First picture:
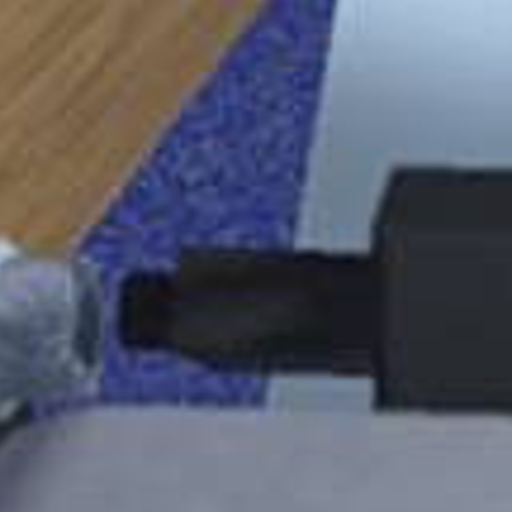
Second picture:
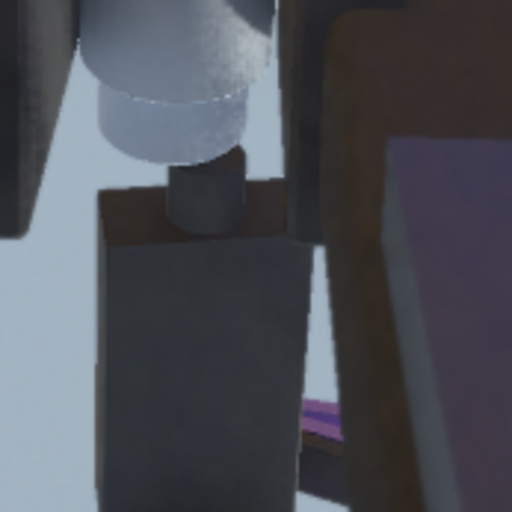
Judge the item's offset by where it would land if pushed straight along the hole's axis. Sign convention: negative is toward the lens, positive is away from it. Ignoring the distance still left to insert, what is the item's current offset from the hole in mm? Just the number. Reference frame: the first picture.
-2.9

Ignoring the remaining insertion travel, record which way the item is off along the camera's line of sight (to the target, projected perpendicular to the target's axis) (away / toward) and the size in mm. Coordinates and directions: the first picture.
Toward, 2.9 mm

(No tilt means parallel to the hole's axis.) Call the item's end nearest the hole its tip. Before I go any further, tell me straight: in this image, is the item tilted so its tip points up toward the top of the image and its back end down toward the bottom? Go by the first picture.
Yes

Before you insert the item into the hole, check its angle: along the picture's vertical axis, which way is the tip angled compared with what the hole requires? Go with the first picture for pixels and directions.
Up

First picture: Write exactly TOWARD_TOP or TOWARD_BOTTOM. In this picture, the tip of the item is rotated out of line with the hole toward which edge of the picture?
TOWARD_TOP

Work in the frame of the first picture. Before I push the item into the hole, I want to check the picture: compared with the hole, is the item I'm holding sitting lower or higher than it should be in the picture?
higher
